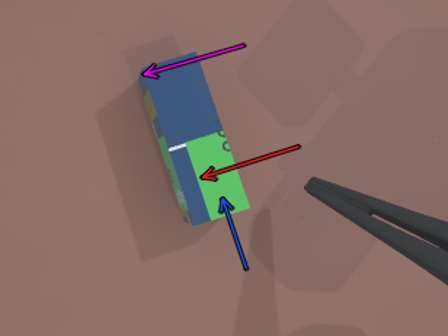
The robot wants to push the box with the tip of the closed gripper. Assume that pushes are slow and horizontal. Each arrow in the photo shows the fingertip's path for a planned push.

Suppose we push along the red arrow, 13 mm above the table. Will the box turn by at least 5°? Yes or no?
Yes
